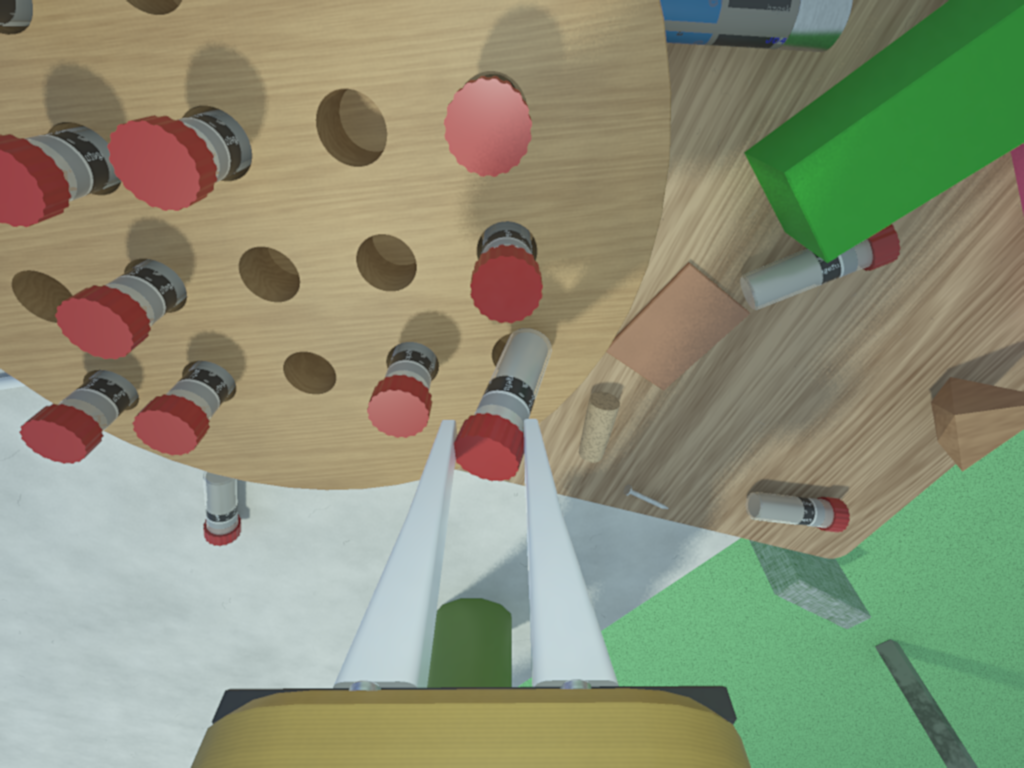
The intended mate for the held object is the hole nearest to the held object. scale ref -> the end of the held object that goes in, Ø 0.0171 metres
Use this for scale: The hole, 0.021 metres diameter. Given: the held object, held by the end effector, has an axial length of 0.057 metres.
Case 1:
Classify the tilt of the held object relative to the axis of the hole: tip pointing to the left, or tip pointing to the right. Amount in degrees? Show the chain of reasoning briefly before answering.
Tip at (530, 345)
50 mm back along its center line: (491, 443)
If it were straight, that would be at (536, 431)
The difference has a component of 45.9 px to the left
At about 3.28 px/mm, that's 45.9 / 3.28 = 14.0 mm
Its tail end leans asin(14.0 / 50) = 16° that way, so its tip points to the right
Final answer: 16° right

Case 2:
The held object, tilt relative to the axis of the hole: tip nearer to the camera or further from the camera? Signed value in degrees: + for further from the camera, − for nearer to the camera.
-7

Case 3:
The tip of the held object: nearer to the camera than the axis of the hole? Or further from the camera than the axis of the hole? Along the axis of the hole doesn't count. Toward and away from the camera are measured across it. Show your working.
Tip at (530, 345), hole at (518, 355)
Gap along the axis ≈ 2.5 mm
Pushed straight in, it lands at (530, 341)
Its miss has a component of 13.2 px nearer to the camera
Scale that way ≈ 2.2 px/mm
Offset = 13.2 / 2.2 = 6.0 mm
Final answer: nearer
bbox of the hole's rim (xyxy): [491, 332, 544, 377]
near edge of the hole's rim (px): (516, 332)
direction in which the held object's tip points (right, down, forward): [0.27, -0.67, 0.70]
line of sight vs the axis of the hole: 32°
